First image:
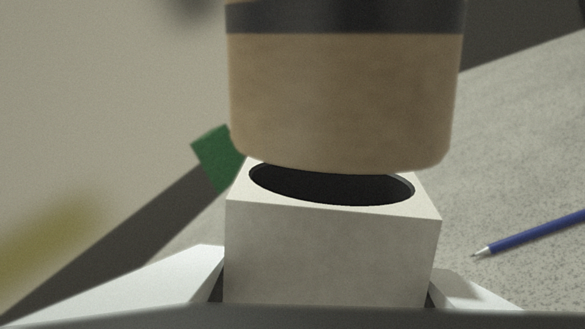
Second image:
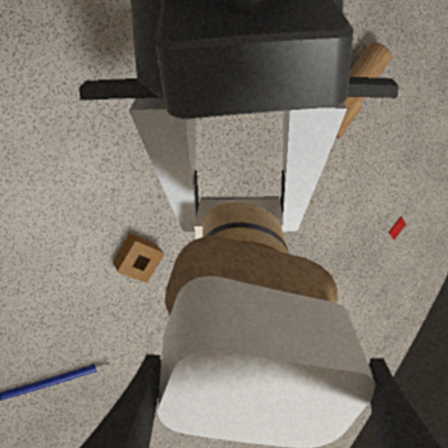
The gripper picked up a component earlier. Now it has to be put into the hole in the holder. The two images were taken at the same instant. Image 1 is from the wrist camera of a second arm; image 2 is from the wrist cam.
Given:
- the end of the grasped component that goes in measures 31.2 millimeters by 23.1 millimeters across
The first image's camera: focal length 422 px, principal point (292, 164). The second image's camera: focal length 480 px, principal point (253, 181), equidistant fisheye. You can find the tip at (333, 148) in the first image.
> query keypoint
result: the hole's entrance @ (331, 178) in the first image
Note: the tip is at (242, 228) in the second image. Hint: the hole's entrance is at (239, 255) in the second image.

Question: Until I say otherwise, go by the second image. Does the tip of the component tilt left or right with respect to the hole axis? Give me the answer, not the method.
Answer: Left

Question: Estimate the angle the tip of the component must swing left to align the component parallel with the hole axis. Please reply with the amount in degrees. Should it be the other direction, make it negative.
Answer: -4

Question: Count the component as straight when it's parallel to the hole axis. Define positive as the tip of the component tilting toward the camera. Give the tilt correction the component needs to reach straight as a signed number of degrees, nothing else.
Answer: -2

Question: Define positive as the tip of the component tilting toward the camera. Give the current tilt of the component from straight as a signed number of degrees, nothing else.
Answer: 2

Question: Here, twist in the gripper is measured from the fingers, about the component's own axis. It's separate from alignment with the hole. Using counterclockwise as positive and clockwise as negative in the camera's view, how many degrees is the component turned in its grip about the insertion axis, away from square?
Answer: -20°

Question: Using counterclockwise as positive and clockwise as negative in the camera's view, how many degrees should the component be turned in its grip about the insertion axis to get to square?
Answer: +20°

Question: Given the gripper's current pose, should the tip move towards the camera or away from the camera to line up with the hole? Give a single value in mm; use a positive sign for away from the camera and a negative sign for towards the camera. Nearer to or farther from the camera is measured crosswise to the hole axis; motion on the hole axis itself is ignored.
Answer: 20.4

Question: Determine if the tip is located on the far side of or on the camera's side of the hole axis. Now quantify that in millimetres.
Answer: Camera's side, 20.4 mm

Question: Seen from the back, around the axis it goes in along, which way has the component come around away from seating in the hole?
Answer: Clockwise

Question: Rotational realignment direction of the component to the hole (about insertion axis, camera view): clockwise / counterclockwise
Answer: counterclockwise

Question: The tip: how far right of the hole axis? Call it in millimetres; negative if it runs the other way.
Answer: 1.0

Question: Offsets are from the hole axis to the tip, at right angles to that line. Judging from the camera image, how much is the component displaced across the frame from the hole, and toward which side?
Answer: 1.0 mm toward the right
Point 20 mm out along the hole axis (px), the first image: (342, 77)
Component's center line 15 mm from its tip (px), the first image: (336, 39)
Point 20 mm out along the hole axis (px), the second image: (239, 283)
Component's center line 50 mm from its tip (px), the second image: (255, 317)
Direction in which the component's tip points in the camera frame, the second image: [-0.09, -0.44, 0.90]
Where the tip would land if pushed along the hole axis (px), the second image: (242, 212)
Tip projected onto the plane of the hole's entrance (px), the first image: (324, 225)

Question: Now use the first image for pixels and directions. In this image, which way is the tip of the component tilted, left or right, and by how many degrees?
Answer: Right, 5 degrees

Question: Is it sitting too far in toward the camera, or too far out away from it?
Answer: Too far in toward the camera
